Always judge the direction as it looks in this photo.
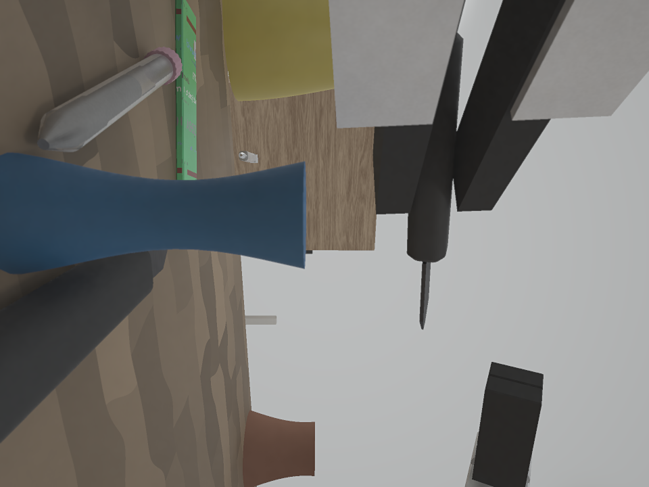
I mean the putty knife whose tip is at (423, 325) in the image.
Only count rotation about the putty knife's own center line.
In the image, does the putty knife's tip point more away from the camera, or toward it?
Away

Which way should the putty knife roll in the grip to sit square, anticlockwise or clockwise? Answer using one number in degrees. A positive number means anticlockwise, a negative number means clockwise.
+17

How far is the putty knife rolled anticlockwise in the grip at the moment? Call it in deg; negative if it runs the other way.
-17
